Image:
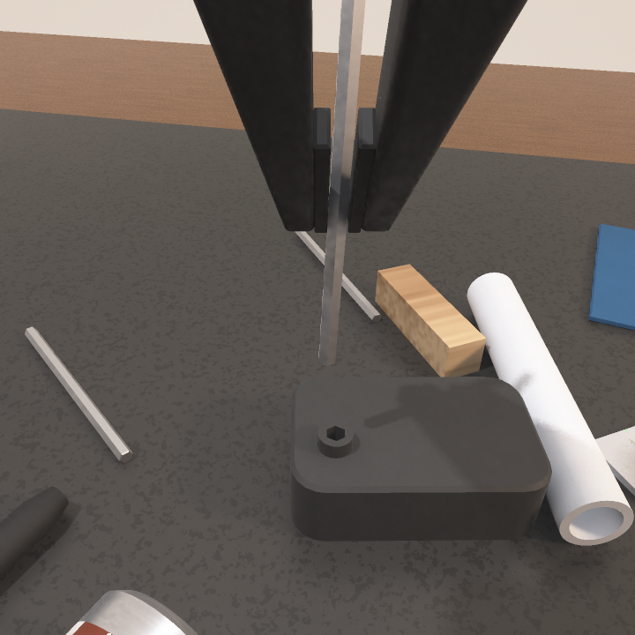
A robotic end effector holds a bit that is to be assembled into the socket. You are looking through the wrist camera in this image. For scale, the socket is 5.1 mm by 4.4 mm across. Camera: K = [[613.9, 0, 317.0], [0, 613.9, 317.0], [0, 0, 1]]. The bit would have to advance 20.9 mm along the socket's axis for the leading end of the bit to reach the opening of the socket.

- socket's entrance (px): (335, 433)
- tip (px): (326, 360)
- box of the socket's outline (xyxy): [326, 426, 345, 440]
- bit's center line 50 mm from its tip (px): (343, 140)
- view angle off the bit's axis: 52°
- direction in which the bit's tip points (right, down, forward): [-0.05, 0.83, 0.56]
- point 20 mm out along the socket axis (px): (338, 370)
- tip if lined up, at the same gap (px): (339, 366)
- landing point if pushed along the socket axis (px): (324, 427)
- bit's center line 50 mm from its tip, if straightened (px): (334, 142)
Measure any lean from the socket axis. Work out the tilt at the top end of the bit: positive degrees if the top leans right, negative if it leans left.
+2°
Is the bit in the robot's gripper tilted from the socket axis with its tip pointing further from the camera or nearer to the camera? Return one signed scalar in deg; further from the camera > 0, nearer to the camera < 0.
-1
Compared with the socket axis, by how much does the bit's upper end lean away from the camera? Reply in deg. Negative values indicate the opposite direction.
1
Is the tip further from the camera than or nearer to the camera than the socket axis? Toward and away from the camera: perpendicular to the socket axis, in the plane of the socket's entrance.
further
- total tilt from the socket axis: 2°
